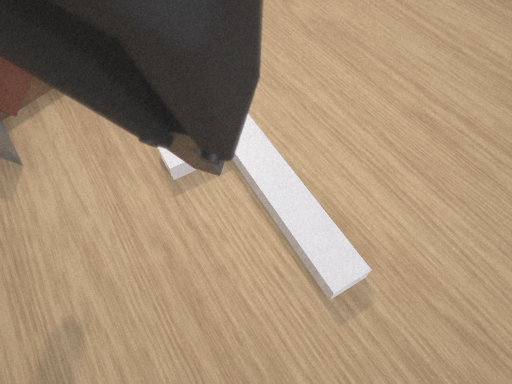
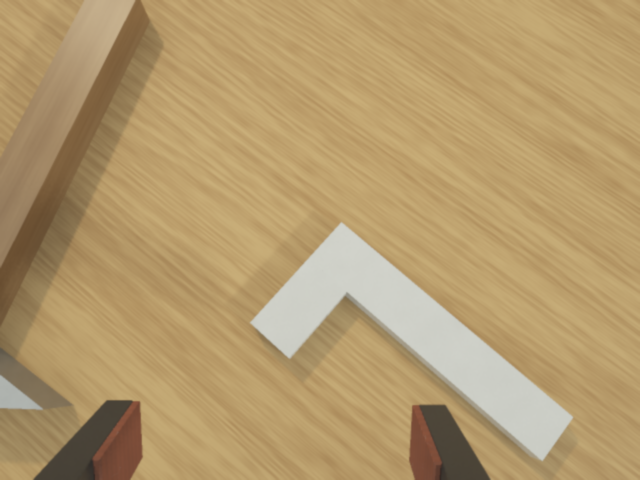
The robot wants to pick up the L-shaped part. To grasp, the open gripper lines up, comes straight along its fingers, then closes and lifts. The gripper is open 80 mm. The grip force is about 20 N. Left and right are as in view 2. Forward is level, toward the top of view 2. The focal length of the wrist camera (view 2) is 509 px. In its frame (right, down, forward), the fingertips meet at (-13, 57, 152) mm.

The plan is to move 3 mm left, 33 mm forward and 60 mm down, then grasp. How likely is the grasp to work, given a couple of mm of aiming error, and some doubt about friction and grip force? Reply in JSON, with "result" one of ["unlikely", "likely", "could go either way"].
{"result": "unlikely"}

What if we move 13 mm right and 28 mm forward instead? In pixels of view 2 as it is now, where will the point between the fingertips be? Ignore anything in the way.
(321, 336)

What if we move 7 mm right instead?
(299, 430)

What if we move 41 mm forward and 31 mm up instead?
(272, 274)

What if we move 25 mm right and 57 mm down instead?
(347, 415)
